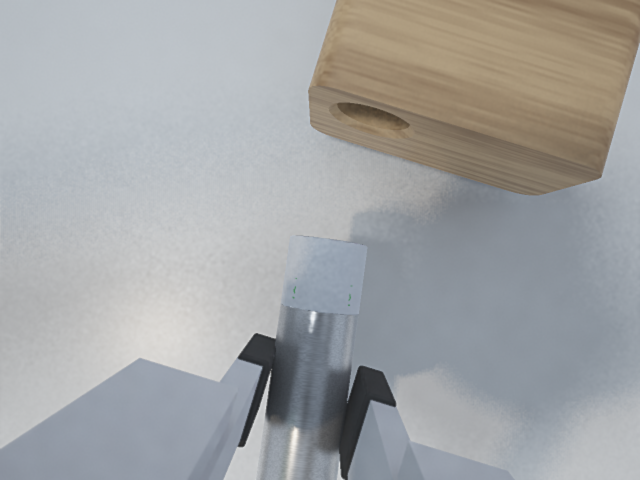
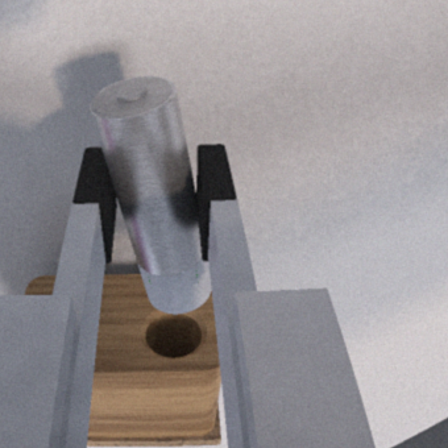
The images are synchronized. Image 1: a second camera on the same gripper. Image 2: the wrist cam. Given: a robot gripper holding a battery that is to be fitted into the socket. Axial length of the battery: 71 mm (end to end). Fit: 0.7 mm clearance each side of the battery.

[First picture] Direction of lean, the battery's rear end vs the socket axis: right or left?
right
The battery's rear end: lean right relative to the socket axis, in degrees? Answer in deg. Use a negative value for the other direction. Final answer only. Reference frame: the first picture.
9.3
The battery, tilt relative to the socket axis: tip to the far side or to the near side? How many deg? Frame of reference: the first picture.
1.1 degrees to the far side
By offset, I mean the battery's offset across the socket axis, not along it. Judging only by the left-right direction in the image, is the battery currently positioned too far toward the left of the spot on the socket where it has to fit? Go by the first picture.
Yes
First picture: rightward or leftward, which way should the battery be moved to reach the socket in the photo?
rightward
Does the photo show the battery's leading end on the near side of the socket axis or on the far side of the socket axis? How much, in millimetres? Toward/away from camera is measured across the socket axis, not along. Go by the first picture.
11.0 mm to the near side
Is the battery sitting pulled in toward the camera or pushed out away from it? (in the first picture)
Pulled in toward the camera, 11.0 mm.
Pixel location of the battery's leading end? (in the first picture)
(328, 240)
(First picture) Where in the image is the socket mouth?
(371, 121)
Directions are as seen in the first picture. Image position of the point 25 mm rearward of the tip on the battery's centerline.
(316, 333)
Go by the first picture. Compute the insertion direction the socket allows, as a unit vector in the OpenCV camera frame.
[0.29, -0.95, 0.04]
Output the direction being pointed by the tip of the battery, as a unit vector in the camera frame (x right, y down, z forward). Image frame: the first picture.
[0.14, -0.99, 0.06]
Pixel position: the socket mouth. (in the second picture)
(173, 331)
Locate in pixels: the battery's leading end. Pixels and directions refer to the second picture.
(179, 288)
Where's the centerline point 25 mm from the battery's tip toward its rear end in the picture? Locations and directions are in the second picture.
(166, 233)
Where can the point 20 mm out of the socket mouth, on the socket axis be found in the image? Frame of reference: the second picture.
(173, 298)
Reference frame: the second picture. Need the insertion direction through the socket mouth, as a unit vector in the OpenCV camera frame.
[0.03, 0.77, 0.64]
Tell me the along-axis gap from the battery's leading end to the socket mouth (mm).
37.6
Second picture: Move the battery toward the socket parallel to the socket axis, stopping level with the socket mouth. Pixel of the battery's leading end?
(179, 354)
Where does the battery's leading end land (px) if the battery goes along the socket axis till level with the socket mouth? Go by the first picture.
(369, 108)
